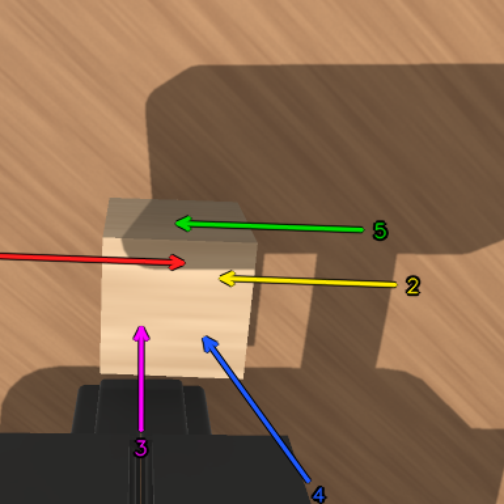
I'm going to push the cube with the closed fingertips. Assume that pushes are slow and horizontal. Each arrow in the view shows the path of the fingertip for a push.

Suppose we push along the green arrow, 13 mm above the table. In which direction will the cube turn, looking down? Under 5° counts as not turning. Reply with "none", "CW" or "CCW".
CCW
